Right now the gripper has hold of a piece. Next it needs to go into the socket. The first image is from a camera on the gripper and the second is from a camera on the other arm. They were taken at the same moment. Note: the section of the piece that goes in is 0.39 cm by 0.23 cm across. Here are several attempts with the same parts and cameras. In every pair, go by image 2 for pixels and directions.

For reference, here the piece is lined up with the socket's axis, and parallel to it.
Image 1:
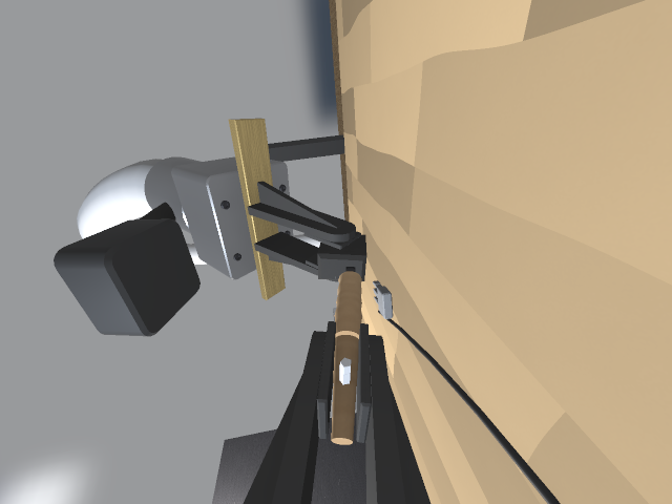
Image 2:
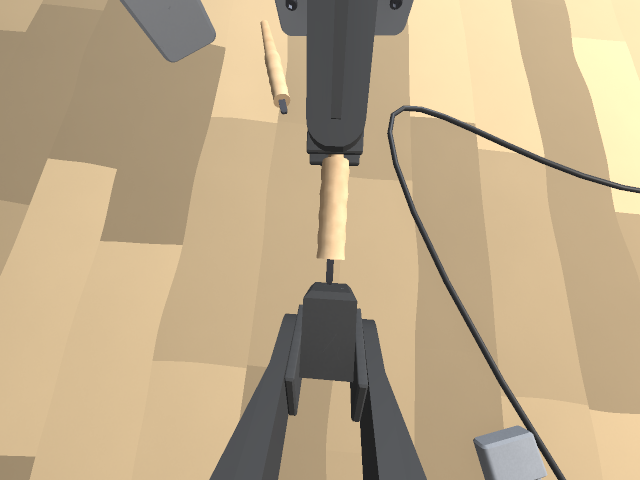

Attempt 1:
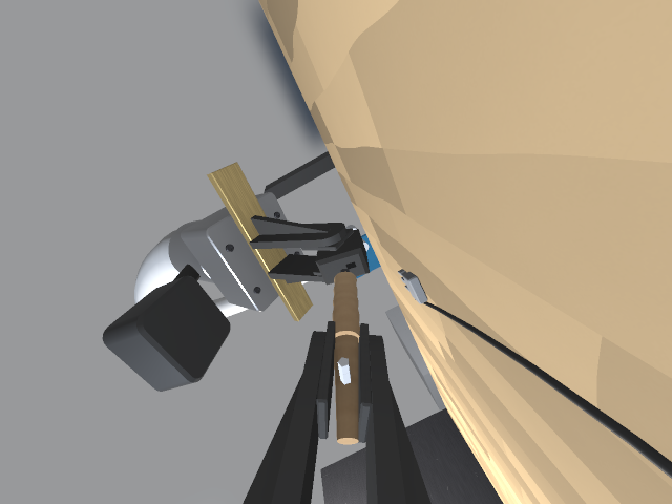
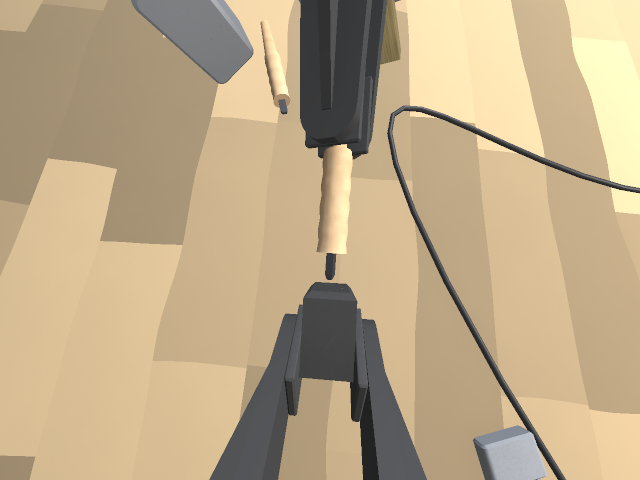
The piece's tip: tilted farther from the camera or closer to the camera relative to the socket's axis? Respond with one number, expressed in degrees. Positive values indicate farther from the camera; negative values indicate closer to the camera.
0.0
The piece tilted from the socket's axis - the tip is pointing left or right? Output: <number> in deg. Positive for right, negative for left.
-0.9
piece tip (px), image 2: [329, 279]
